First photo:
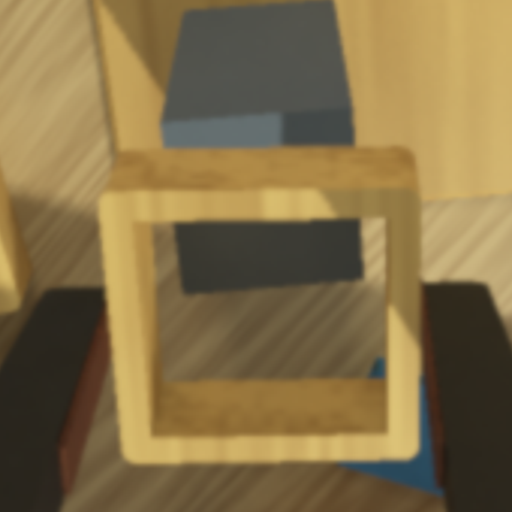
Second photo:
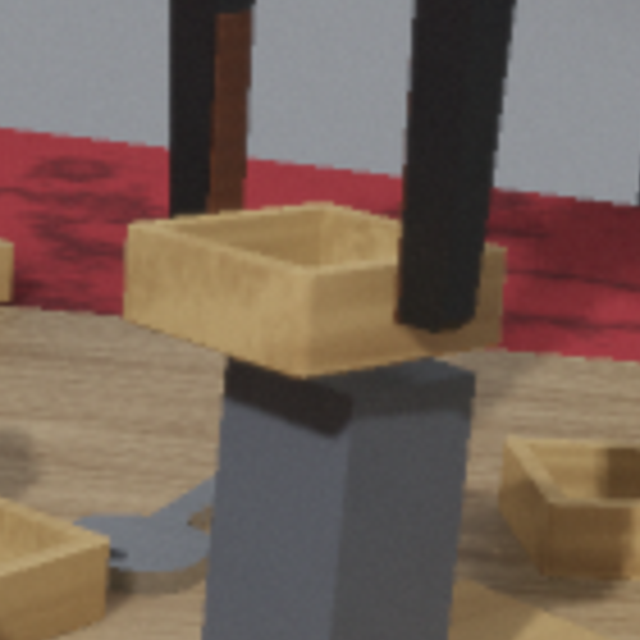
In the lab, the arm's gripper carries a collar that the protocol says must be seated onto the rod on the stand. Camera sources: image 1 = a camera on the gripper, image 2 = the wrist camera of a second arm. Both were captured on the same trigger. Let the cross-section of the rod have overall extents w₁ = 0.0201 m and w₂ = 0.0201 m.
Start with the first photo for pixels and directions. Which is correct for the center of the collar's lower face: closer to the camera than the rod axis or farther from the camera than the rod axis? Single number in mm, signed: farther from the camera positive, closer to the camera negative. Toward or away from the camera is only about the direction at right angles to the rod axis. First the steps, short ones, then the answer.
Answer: The first photo: leading end at (270, 280), rod at (265, 204)
The second photo: leading end at (310, 332), rod at (351, 361)
Let g be the gap along the axis, d the offset away from the first photo's camera, and s the offset to the right in the first photo
s ≈ 0.5 mm
In the first photo it looks 8.1 mm out along the axis: 0.4 g + 0.92 d = 8.1
In the second photo it looks 2.7 mm out along the axis: 0.96 g - 0.18 d - 0.2 s = 2.7
Solving: g = 4.2 mm, d = 7.0 mm
Final answer: 7.0
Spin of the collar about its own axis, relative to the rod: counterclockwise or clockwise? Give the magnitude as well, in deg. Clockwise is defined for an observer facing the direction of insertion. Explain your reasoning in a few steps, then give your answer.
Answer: Across its leading end, its midline runs from (126, 282) to (414, 278)
Matched to the rod, that would run from (127, 289) to (413, 271)
So it's rolled about 3° clockwise
Final answer: 3° clockwise
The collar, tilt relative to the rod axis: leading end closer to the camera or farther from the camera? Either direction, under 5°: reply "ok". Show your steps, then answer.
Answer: If it were straight, the collar would be seen about 27° from end-on
It's seen about 28° from end-on
Its rear end leans 28 - 27 = 1° farther from the camera, so its leading end points closer to the camera
Final answer: ok
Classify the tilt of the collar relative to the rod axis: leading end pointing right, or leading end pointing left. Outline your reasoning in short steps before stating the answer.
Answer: Leading end at (270, 280)
10 mm back along its center line: (266, 327)
If it were straight, that would be at (270, 326)
The difference has a component of 4.7 px left
At about 10.09 px/mm, that's 4.7 / 10.09 = 0.5 mm
Its rear end leans asin(0.5 / 10) = 3° that way, so its leading end points right
Final answer: right
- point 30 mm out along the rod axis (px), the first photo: (265, 344)
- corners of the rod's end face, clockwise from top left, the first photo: (159, 122), (353, 107), (365, 280), (182, 295)
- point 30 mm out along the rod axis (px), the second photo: (377, 101)
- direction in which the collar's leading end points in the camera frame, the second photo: [-0.05, 0.98, 0.19]
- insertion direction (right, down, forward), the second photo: [-0.09, 0.97, 0.22]
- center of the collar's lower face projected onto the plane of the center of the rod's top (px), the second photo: (307, 369)
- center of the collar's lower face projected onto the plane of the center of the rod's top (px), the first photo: (270, 263)
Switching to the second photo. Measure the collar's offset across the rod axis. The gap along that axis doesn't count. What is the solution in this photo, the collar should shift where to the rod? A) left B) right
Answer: B
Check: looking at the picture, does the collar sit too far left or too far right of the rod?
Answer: Too far left
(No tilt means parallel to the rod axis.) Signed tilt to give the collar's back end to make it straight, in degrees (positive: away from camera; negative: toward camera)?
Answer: -2°
